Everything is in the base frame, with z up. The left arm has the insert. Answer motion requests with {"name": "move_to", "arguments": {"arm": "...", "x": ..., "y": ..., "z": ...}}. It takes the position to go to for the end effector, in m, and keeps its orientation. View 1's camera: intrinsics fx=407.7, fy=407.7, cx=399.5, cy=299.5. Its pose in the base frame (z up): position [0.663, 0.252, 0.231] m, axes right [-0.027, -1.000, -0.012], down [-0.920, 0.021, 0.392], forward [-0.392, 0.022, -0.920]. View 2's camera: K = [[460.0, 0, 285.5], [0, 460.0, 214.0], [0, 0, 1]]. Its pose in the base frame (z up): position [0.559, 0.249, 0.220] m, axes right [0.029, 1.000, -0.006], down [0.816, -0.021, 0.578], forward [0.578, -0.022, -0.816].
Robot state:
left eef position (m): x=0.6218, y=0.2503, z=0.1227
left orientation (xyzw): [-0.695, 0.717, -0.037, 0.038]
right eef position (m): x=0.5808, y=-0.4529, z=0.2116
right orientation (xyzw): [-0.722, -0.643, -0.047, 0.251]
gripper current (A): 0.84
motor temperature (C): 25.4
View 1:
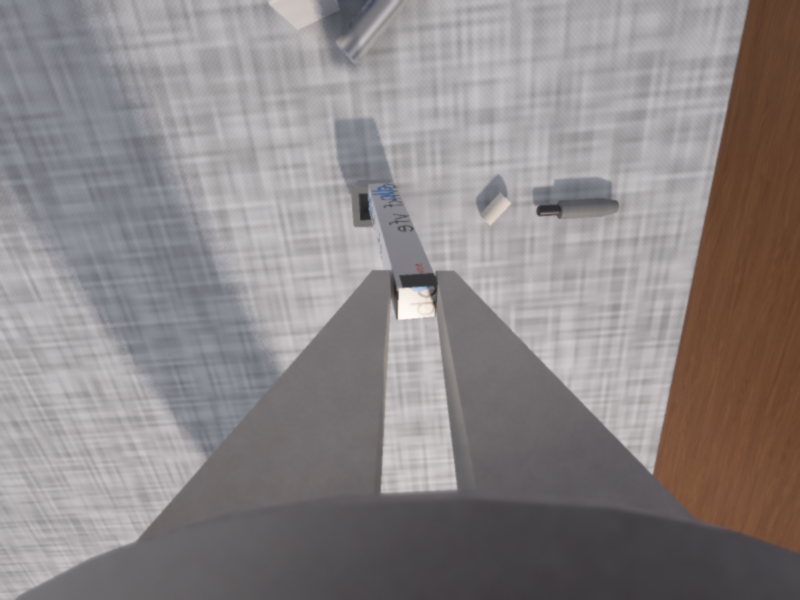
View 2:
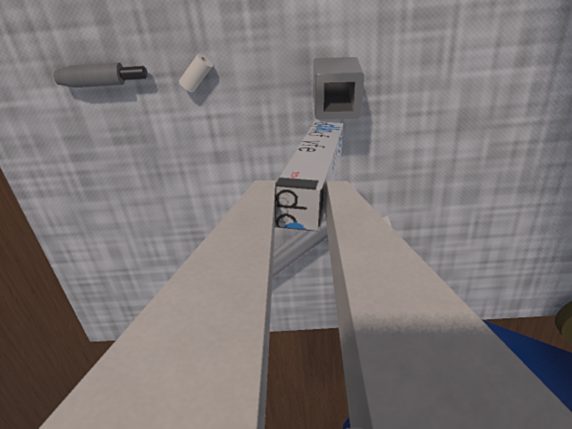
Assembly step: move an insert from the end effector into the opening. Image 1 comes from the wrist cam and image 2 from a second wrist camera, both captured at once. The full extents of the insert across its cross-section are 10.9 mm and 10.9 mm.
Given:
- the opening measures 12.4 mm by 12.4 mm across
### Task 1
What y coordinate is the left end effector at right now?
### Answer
0.2503

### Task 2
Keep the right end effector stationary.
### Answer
{"name": "move_to", "arguments": {"arm": "right", "x": 0.5808, "y": -0.4529, "z": 0.2116}}
